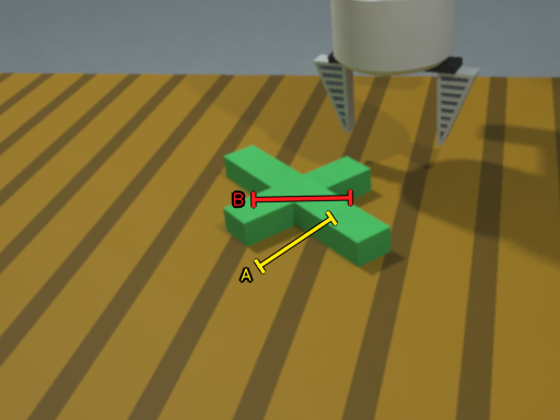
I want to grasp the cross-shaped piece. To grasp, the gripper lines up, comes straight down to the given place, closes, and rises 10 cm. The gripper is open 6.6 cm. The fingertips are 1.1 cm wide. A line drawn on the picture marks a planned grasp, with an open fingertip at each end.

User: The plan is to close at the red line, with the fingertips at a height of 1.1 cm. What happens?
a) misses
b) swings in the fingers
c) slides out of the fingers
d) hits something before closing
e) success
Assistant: e
